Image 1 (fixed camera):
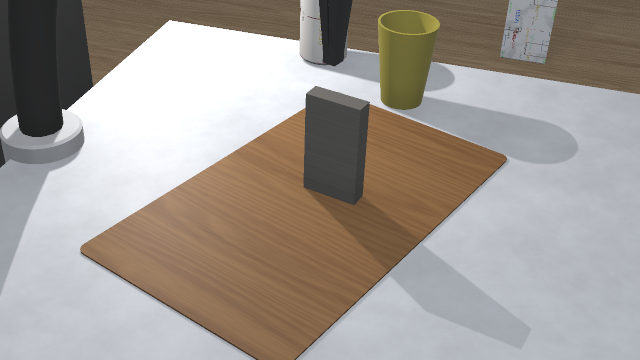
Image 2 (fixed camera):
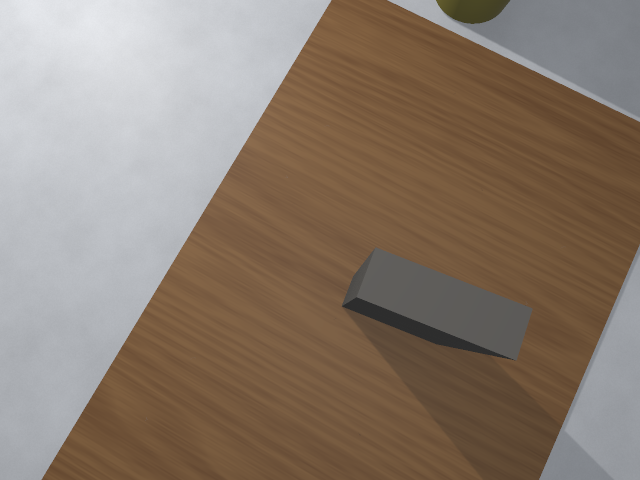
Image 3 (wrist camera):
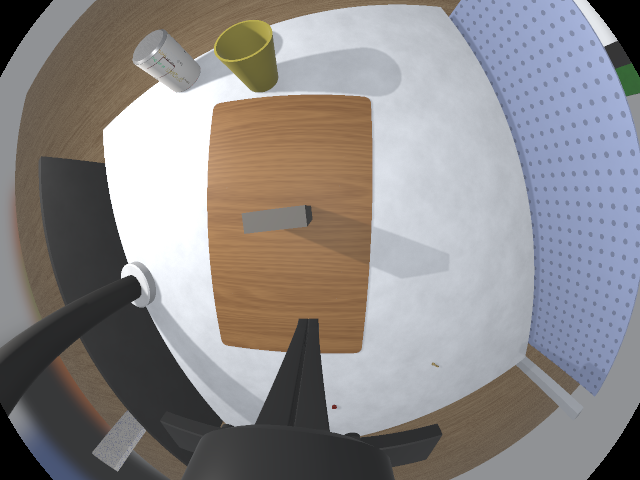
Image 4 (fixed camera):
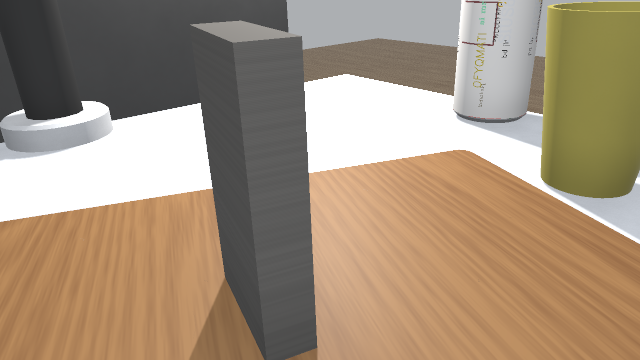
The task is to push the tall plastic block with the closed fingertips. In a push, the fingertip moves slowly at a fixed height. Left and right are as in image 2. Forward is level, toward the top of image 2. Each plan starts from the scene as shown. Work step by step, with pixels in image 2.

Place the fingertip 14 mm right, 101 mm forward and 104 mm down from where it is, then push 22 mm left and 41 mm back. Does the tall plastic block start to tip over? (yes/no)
Center of mass: (413, 307)
Path: (460, 245) to (412, 340)
The push is 85 mm up, and the edge of the base is 11 mm past the center of mass.
Tipping takes table friction over about 0.1, and most tables have more.
Answer: yes

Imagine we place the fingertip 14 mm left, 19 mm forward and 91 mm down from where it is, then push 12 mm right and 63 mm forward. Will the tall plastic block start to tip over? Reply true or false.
Center of mass: (413, 307)
Path: (409, 455) to (434, 287)
The push is 98 mm up, and the edge of the base is 10 mm past the center of mass.
Tipping takes table friction over about 0.1, and most tables have more.
Answer: true
